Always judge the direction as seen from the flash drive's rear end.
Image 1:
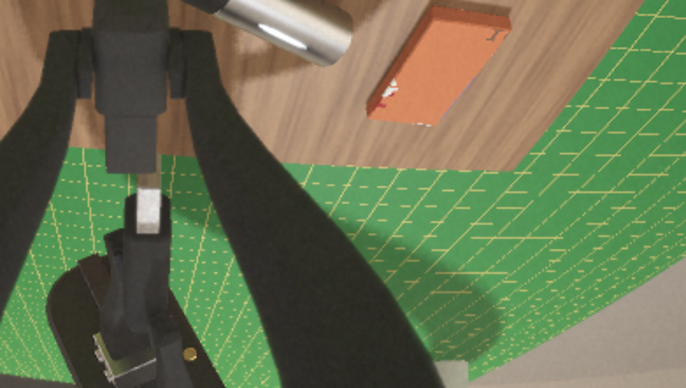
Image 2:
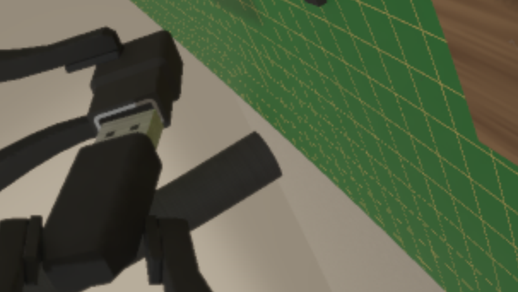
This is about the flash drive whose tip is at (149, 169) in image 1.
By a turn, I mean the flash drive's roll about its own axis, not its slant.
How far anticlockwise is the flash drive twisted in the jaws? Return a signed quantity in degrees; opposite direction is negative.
26
